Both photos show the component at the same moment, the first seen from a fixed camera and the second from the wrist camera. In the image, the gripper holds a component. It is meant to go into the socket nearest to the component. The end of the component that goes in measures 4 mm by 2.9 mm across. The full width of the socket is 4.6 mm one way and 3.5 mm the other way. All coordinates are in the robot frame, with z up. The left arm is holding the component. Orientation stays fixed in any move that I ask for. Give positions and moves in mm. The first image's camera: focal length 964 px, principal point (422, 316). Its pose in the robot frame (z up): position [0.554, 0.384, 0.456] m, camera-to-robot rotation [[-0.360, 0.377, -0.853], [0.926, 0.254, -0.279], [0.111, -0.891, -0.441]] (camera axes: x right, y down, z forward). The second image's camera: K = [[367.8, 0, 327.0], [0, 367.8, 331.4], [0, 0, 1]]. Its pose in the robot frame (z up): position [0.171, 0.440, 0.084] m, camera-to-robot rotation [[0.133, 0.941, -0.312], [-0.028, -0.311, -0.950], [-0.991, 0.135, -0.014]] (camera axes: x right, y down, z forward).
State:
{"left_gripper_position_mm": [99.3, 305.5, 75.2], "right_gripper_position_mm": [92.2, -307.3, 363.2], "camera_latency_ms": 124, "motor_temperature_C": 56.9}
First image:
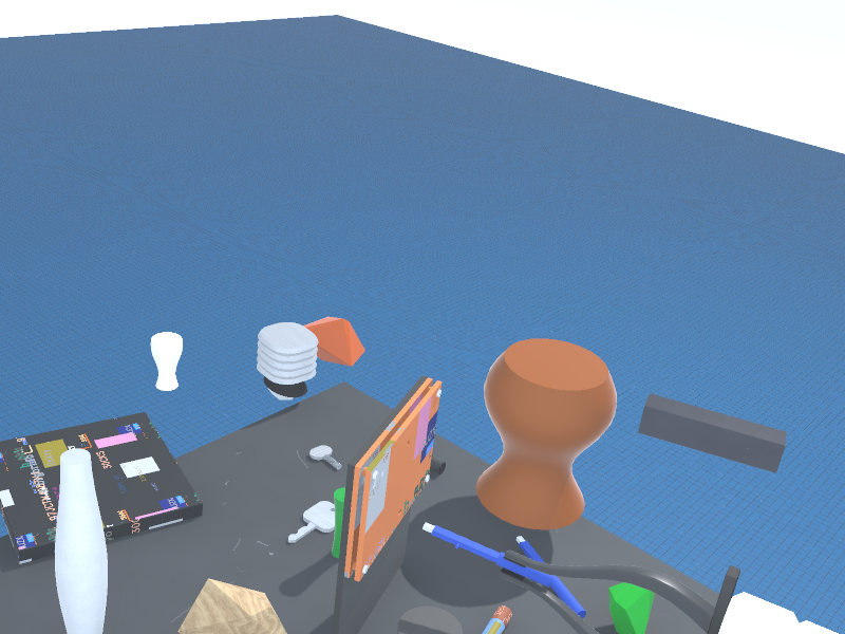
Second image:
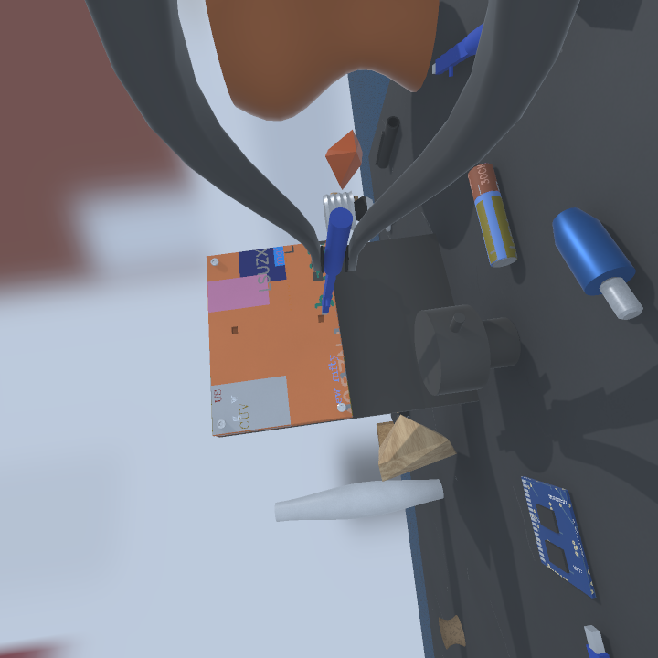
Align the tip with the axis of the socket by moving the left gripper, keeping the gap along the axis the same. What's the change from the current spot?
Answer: [-2.6, 0.0, 2.2]
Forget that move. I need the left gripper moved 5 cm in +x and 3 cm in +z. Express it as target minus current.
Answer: [50.0, 0.0, 30.0]
